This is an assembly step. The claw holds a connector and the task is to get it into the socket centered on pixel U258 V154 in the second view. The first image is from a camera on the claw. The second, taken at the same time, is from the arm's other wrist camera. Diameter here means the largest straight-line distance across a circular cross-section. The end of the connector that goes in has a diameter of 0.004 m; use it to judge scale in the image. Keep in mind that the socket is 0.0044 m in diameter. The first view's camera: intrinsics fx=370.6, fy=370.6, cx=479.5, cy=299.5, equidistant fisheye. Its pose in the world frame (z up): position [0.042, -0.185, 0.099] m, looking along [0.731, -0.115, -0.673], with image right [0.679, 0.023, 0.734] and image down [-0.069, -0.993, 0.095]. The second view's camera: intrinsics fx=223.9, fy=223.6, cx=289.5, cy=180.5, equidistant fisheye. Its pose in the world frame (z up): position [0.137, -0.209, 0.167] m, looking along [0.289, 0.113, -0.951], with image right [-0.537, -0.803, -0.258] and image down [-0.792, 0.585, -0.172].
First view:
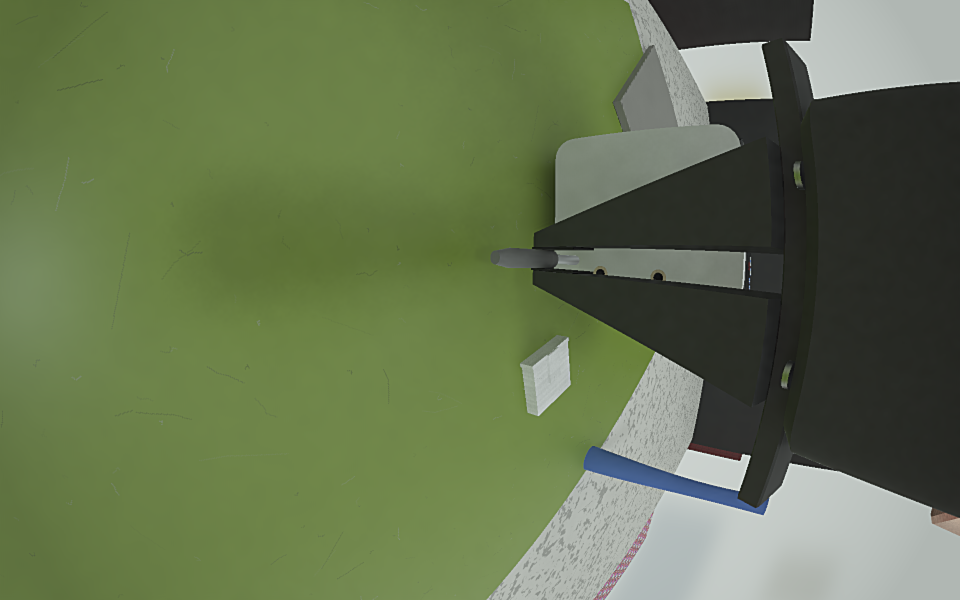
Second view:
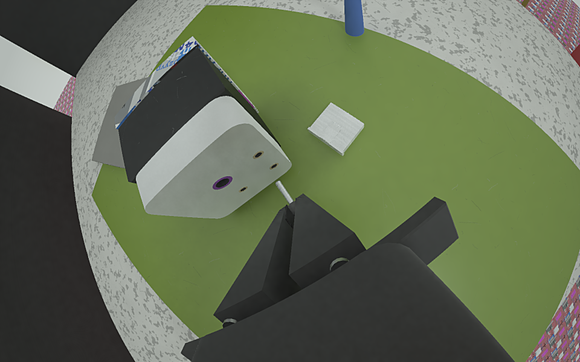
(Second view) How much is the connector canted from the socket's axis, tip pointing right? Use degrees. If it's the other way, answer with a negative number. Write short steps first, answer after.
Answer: Tip at [277, 181]
20 mm back along its center line: [293, 205]
If it were straight, that would be at [293, 205]
The difference has a component of 0.5 px right
At about 1.5 px/mm, that's 0.5 / 1.5 = 0.3 mm
Its rear end leans asin(0.3 / 20) = 1° that way, so its tip points left
=> -1

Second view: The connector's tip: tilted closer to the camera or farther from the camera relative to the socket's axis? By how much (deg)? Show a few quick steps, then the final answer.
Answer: If it were straight, the connector would be seen about 72° from end-on
It's seen about 77° from end-on
Its rear end leans 77 - 72 = 5° farther from the camera, so its tip points closer to the camera
=> closer, 5°

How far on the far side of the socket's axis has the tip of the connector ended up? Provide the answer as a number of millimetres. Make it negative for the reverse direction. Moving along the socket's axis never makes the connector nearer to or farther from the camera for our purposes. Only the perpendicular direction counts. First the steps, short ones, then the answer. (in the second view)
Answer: The second view: tip at [277, 181], socket at [258, 154]
The first view: tip at [576, 260], socket at [658, 277]
Let g be the gap along the axis, d the offset away from the second view's camera, and s the offset to the right in the second view
s ≈ 0.7 mm
In the second view it looks 22.5 mm out along the axis: 0.89 g + 0.45 d = 22.5
In the first view it looks 34.8 mm out along the axis: 0.26 g + 0.92 d + 0.29 s = 34.8
Solving: g = 7.3 mm, d = 35.5 mm
=> 35.5
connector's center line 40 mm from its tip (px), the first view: [513, 258]
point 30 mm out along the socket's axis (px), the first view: [635, 279]
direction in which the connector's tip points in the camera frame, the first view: [0.75, -0.06, 0.66]
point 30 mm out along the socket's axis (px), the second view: [287, 199]
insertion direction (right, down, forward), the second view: [-0.54, -0.79, 0.29]
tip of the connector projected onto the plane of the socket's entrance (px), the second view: [271, 173]
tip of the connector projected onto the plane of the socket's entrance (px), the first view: [583, 260]

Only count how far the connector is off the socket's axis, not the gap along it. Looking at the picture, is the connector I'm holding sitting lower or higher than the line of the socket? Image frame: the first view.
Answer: higher

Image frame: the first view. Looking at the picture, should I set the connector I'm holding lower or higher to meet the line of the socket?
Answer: lower
